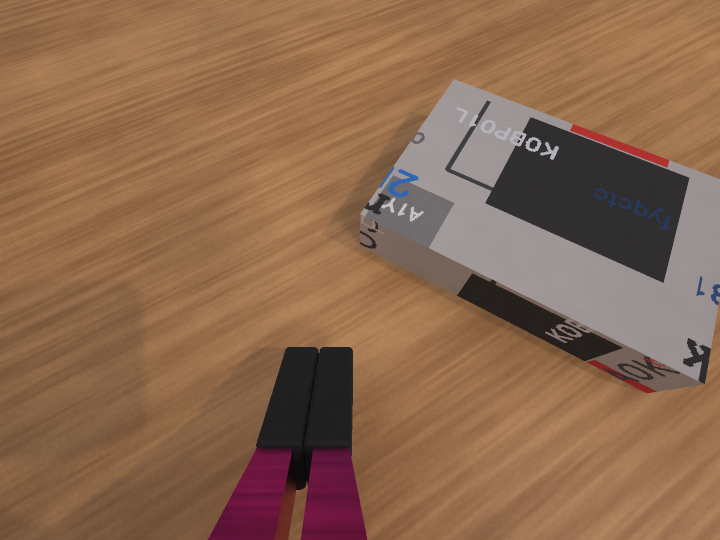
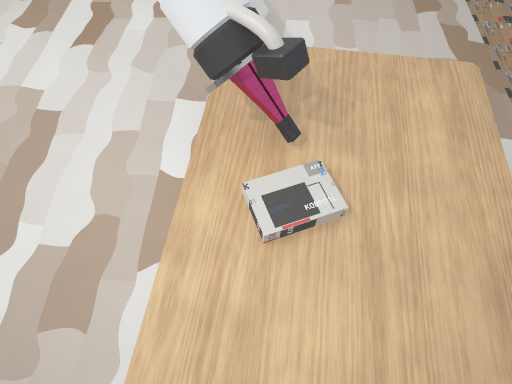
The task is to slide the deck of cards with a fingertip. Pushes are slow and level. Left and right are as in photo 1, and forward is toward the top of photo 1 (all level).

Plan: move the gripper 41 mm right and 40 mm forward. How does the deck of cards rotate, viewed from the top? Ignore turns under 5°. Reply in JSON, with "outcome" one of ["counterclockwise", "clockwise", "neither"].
{"outcome": "clockwise"}
